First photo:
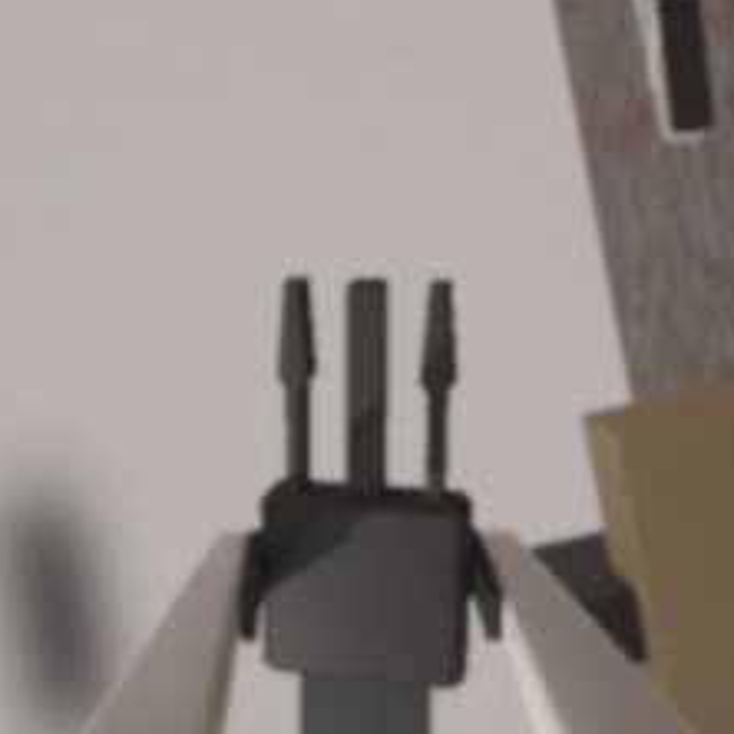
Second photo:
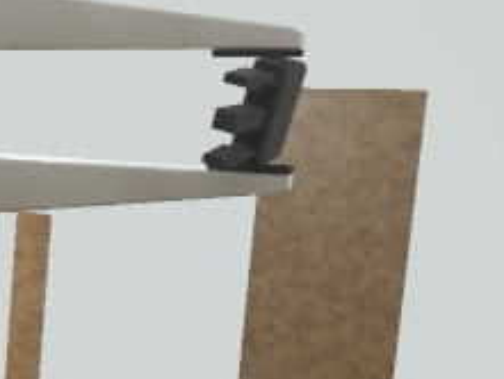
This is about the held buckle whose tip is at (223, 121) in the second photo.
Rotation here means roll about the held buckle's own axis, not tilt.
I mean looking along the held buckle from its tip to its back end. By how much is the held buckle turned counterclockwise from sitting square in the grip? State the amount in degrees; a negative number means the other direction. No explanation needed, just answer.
-13
